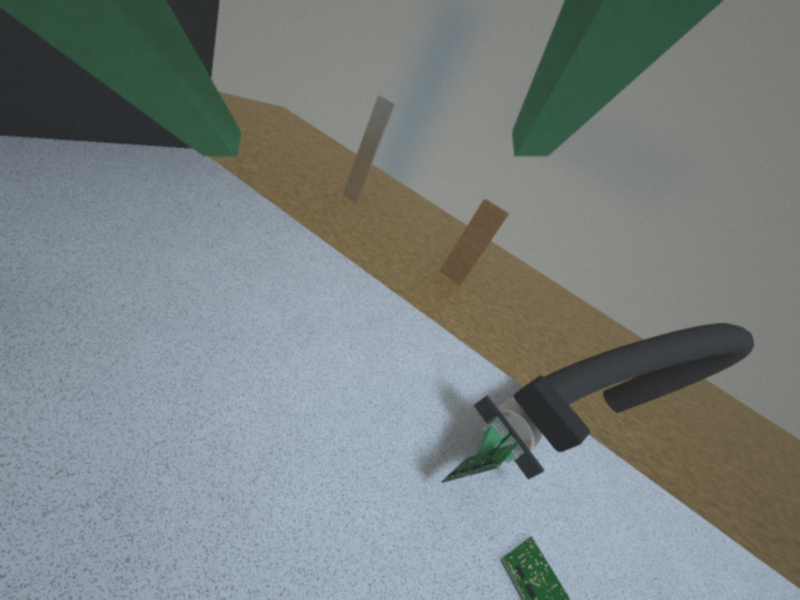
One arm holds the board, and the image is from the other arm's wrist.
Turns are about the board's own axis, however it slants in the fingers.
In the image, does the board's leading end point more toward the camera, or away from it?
toward

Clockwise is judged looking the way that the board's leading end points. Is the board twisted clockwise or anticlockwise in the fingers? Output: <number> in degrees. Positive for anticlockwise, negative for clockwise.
11

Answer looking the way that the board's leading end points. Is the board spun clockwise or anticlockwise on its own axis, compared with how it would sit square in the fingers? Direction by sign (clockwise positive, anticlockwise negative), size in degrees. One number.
-11

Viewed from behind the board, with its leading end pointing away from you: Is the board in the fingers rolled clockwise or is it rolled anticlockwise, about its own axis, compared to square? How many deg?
11 degrees anticlockwise
